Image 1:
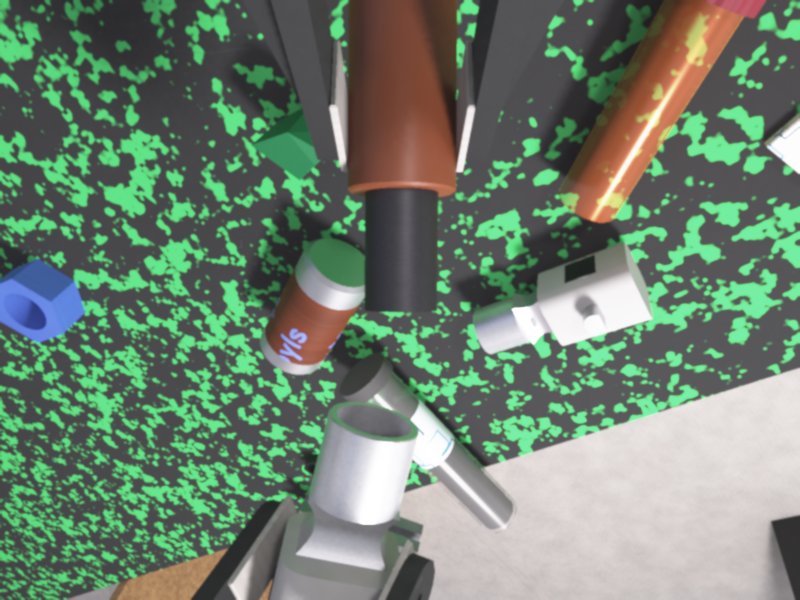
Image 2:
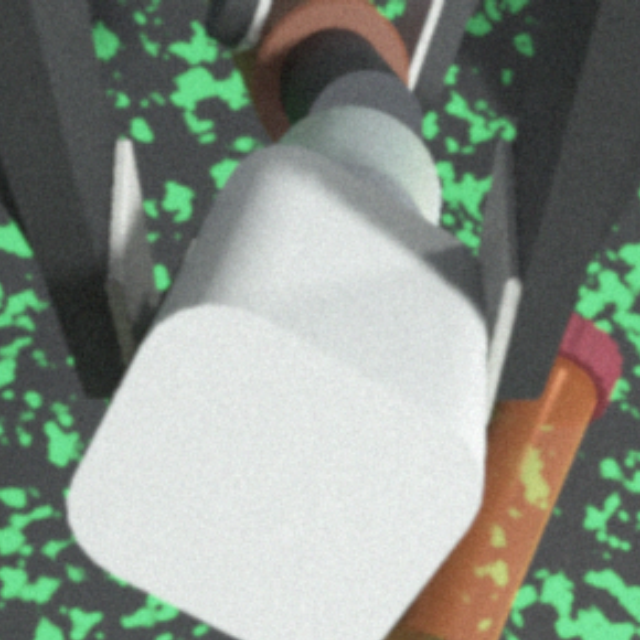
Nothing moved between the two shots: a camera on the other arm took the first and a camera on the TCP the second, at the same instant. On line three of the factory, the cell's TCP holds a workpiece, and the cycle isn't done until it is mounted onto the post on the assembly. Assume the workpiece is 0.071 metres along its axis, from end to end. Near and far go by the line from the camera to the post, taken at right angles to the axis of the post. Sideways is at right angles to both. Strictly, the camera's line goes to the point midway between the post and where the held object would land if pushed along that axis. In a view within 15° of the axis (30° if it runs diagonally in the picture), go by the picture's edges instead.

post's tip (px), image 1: (401, 310)
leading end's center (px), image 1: (374, 420)
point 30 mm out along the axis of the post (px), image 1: (400, 442)
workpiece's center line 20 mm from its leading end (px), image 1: (354, 498)
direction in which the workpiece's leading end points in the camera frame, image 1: [0.24, -0.96, -0.16]
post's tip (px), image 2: (364, 134)
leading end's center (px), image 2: (350, 199)
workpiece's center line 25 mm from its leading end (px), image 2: (328, 279)
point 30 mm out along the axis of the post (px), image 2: (412, 206)
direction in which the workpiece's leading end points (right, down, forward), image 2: [0.12, -0.61, 0.79]
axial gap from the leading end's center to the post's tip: 25.8 mm
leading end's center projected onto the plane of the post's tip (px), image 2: (316, 138)
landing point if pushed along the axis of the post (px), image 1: (375, 309)
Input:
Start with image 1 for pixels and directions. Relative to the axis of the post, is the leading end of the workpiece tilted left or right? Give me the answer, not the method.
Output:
right
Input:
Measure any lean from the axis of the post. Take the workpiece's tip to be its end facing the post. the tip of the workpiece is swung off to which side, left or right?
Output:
right
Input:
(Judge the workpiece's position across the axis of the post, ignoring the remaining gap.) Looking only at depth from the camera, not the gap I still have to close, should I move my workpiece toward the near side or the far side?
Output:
Toward the near side.
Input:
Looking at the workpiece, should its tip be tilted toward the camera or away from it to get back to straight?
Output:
away
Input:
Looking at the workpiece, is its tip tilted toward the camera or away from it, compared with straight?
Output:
toward
